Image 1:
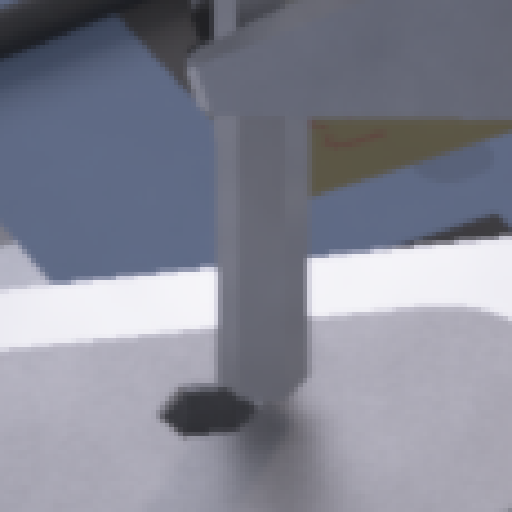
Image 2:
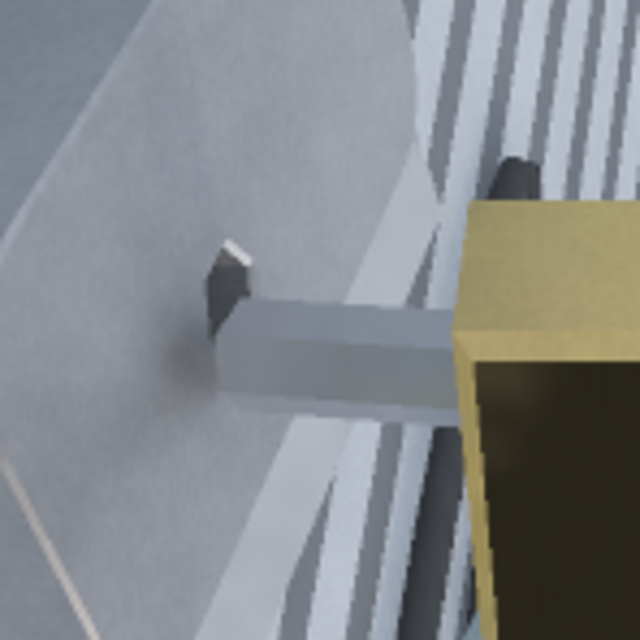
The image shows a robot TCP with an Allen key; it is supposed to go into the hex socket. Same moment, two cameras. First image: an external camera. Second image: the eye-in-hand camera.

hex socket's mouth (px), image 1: [208, 408]
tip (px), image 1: [263, 382]
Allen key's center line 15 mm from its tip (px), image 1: [262, 234]
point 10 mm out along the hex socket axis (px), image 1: [196, 311]
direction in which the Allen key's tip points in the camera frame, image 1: [0.00, 0.89, 0.46]
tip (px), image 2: [236, 354]
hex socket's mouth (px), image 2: [234, 304]
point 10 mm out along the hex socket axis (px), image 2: [363, 301]
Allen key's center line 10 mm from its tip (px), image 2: [365, 363]
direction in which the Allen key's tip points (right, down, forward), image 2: [-0.95, -0.06, 0.31]
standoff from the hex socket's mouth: 1.9 mm
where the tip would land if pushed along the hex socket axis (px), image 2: [212, 354]
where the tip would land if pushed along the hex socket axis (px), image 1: [265, 400]
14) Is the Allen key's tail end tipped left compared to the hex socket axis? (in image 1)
no
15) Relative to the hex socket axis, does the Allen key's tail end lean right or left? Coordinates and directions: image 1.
right
